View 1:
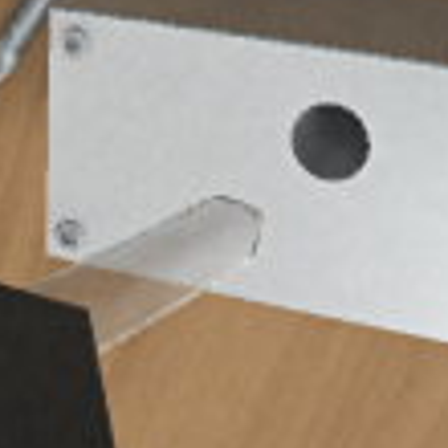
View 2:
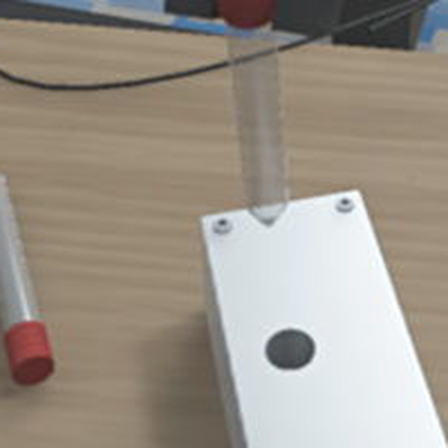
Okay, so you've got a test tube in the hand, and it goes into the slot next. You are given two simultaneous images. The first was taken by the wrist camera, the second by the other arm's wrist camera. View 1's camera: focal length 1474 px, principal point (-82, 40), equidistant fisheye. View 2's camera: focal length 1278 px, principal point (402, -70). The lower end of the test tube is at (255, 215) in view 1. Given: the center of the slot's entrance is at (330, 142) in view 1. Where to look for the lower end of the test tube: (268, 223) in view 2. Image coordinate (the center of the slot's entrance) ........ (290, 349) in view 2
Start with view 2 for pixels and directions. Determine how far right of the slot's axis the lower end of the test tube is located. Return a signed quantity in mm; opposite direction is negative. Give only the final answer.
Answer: -5
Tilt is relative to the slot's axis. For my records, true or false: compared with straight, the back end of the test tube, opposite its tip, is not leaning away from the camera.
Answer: True
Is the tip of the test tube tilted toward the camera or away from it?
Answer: away
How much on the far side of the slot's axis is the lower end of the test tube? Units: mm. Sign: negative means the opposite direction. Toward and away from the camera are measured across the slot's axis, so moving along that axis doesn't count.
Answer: 2
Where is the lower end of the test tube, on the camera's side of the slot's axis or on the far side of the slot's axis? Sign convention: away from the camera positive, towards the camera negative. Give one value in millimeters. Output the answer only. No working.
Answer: 2
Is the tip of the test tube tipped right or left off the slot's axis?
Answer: right
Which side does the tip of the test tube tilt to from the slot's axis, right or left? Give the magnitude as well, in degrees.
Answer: right, 3°
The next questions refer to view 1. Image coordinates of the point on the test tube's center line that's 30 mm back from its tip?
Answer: (135, 282)
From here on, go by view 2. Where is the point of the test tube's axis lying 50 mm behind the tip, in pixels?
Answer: (256, 83)
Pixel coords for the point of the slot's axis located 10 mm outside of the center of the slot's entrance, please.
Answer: (290, 323)
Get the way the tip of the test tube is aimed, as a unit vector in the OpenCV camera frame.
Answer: [-0.02, 0.74, 0.68]
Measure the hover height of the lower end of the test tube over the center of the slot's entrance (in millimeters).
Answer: 44 mm
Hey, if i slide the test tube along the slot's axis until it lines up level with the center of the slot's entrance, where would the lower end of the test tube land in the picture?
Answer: (269, 345)
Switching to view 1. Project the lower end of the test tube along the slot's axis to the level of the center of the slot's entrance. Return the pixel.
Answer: (347, 116)
